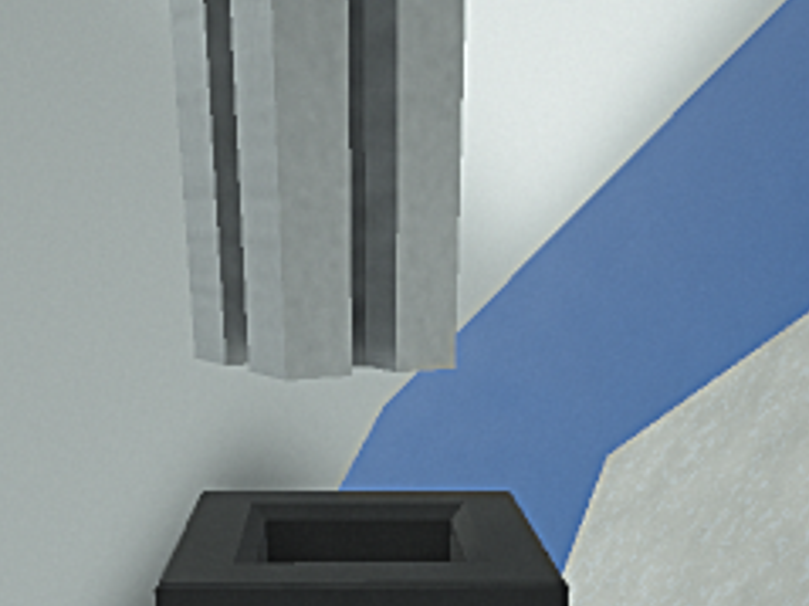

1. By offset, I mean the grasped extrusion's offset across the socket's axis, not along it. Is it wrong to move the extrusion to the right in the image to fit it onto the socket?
No

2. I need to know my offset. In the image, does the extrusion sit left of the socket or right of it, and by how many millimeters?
Left of it, 3 mm

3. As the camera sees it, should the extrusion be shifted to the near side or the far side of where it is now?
the near side

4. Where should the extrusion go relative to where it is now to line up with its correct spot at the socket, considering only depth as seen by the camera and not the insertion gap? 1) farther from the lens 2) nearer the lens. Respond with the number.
2

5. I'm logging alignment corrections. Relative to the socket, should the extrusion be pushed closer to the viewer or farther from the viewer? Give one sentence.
It should be pushed closer to the viewer.
